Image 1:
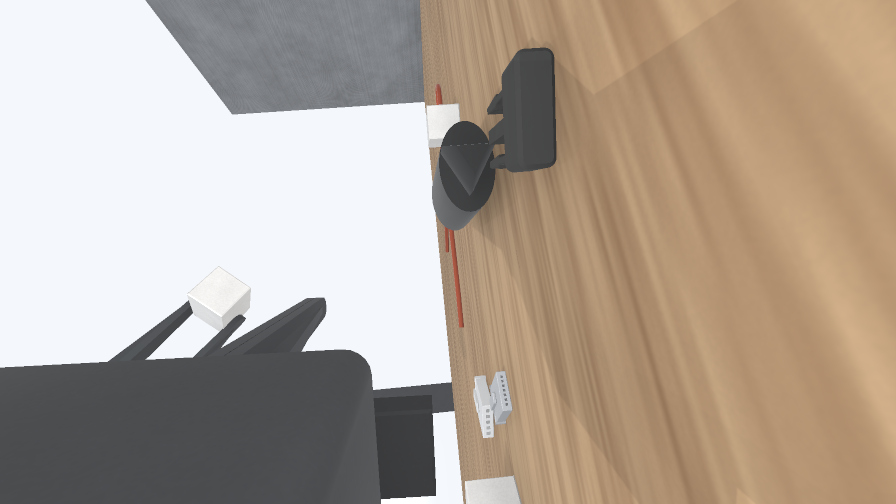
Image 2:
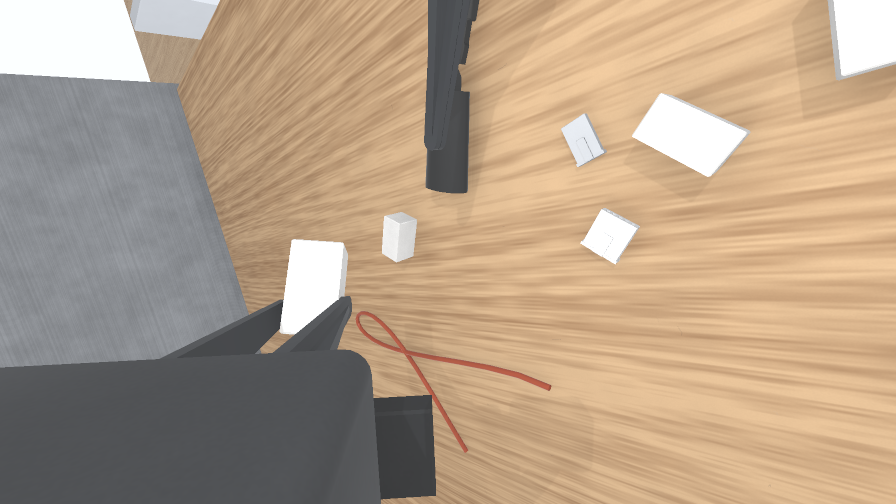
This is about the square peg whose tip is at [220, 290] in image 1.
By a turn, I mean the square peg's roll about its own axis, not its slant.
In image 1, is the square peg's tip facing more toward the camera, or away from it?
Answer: toward
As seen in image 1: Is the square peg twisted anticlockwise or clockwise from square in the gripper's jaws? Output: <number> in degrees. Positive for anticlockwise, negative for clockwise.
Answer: +8
